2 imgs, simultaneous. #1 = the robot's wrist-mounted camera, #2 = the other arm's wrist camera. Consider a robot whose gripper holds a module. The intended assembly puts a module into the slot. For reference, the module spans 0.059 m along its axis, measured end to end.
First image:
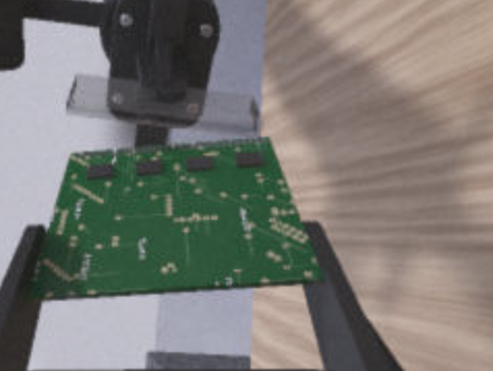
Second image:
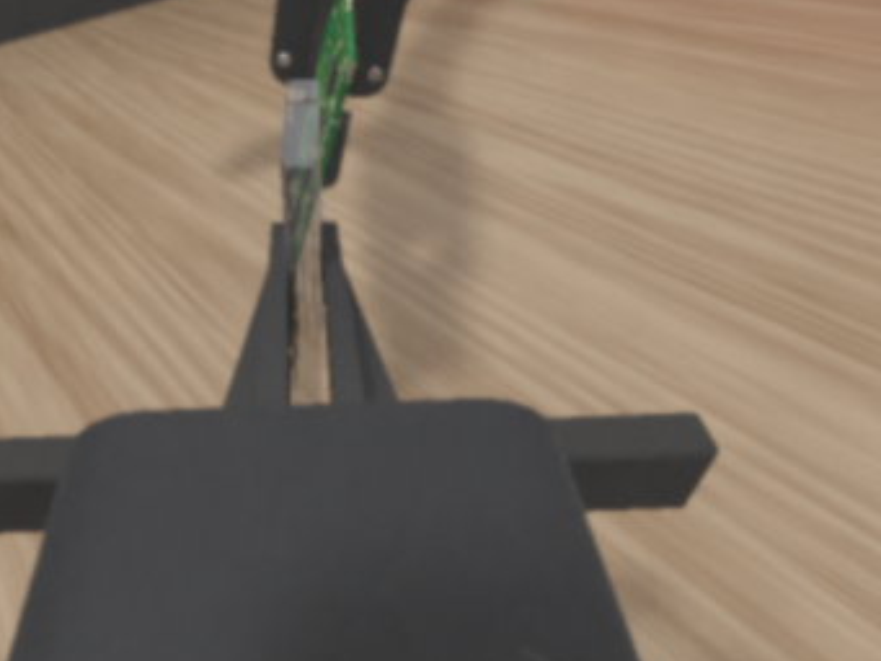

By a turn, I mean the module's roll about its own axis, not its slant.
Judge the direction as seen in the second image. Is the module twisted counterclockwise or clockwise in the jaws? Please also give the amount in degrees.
clockwise, 4°
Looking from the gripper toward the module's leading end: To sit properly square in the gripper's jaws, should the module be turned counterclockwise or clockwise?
clockwise
